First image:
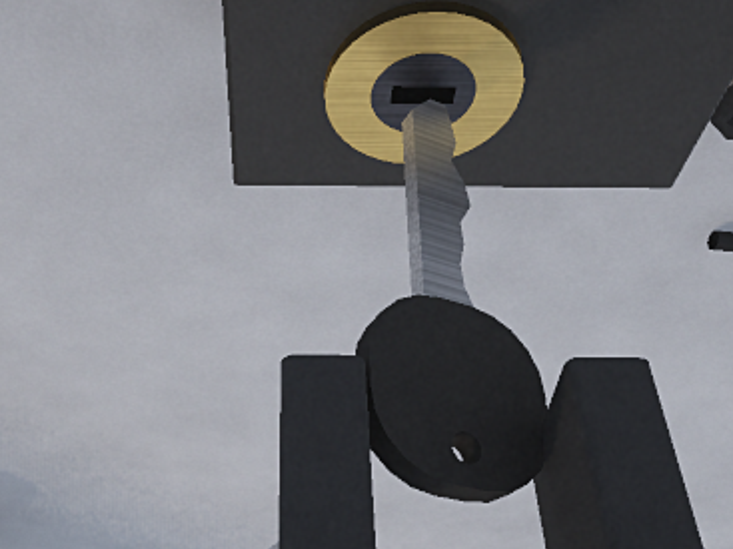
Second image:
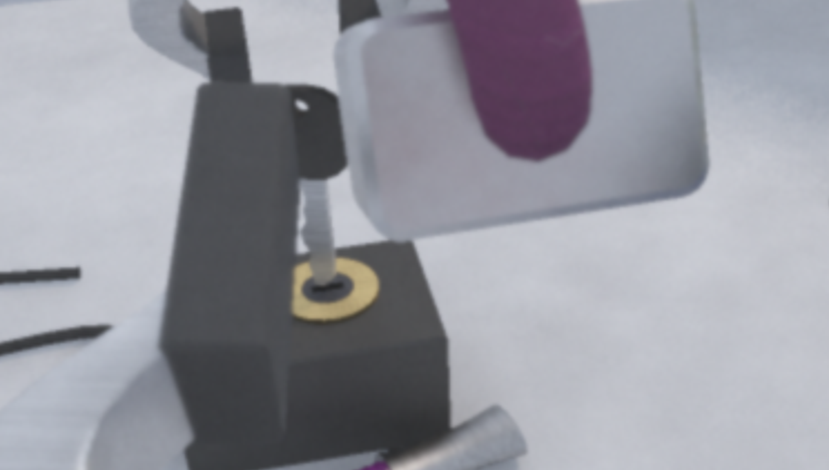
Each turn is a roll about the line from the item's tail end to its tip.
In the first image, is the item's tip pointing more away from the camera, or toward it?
away
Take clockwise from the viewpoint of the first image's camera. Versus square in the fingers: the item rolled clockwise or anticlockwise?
clockwise
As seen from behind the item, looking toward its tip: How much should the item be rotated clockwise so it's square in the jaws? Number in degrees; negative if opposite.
-24
